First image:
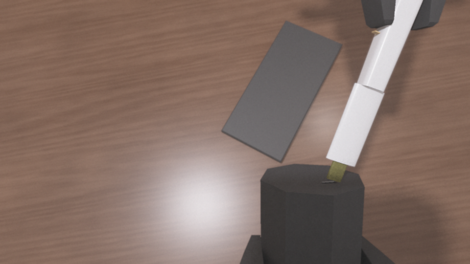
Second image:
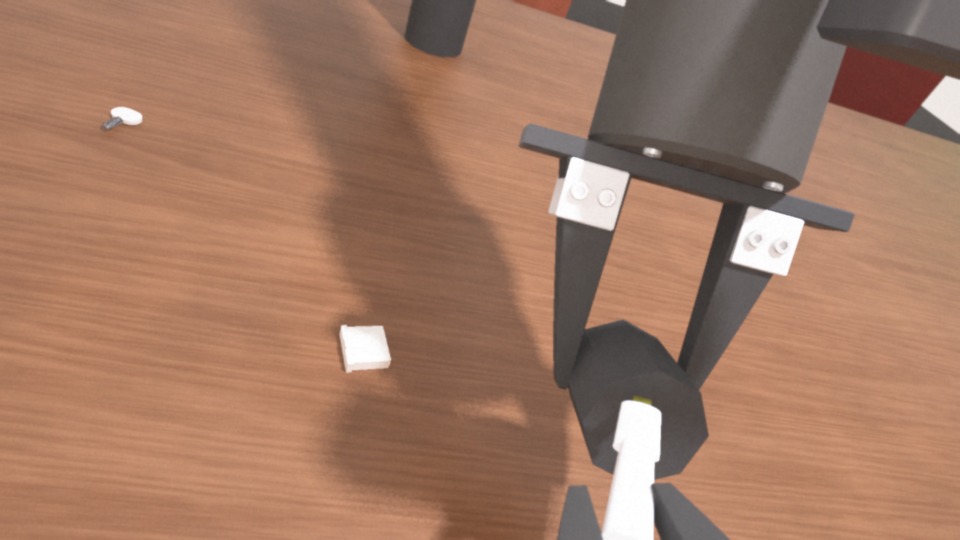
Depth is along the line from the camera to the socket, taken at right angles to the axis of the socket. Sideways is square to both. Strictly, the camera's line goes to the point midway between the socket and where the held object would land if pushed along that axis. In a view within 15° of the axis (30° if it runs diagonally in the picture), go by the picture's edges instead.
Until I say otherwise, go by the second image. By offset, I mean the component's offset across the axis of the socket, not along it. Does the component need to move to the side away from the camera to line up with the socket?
Yes
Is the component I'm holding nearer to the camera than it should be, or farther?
It's nearer than it should be.
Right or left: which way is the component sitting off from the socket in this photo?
right
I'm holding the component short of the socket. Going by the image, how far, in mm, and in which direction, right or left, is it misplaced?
1.7 mm, right
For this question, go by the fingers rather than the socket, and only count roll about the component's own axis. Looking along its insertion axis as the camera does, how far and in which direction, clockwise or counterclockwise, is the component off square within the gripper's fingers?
It's 11° clockwise off square in the fingers.
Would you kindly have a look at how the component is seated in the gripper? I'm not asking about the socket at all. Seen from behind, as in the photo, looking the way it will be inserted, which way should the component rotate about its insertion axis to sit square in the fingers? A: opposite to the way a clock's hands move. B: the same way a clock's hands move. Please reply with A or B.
A
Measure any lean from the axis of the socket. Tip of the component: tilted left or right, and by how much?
Right by 13°
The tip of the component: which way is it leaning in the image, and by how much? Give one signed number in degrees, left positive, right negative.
-13°
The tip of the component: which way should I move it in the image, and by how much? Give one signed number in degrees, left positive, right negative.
13°
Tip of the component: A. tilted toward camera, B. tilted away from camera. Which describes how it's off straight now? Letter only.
B
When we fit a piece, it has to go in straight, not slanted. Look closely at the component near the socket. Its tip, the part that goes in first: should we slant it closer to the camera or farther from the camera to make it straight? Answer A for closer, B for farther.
A
